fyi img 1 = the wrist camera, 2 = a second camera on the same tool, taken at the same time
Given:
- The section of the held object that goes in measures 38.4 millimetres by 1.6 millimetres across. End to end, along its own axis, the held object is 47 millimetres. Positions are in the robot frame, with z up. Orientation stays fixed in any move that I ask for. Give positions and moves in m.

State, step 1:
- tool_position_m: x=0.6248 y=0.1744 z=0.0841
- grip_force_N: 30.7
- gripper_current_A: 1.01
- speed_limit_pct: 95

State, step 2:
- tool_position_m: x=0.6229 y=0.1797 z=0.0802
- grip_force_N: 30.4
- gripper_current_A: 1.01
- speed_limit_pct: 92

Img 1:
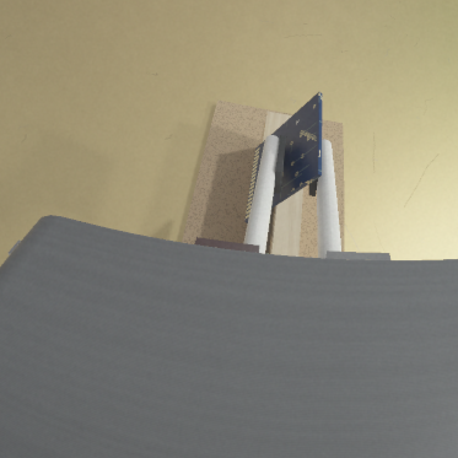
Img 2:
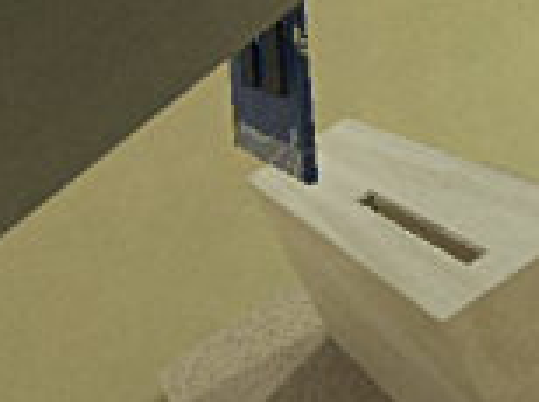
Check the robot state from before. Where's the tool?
x=0.6229 y=0.1797 z=0.0802

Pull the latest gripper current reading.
1.01 A

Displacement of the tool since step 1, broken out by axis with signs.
x=-0.0019 y=0.0053 z=-0.0039
